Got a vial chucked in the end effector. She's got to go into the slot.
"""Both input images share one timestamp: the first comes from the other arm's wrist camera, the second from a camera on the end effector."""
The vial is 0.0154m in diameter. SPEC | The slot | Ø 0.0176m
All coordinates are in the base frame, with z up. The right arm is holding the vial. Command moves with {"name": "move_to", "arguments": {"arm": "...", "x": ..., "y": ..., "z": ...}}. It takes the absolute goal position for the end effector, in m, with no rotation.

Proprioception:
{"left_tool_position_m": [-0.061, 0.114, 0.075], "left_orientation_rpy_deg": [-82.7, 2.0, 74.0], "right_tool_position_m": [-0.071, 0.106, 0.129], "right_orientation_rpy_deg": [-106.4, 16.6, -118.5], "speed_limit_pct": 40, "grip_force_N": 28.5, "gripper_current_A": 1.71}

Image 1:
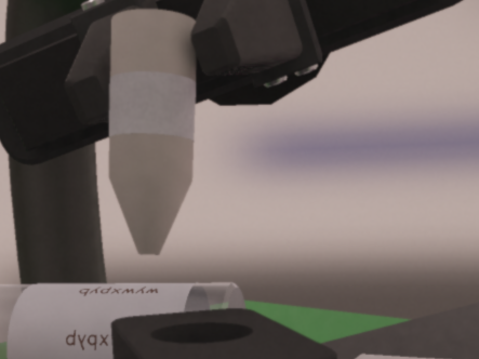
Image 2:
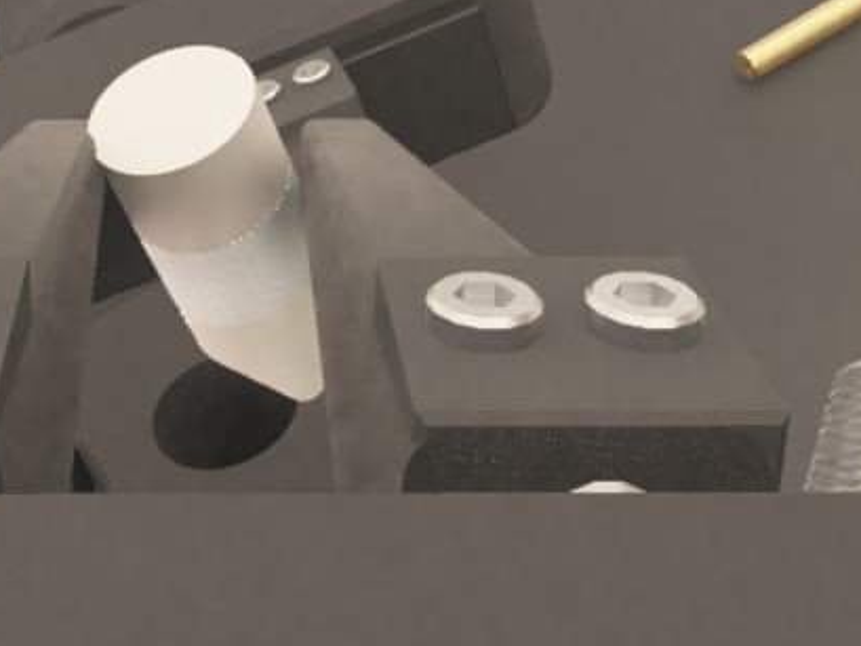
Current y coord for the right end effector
0.106
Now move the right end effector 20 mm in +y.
{"name": "move_to", "arguments": {"arm": "right", "x": -0.071, "y": 0.126, "z": 0.129}}
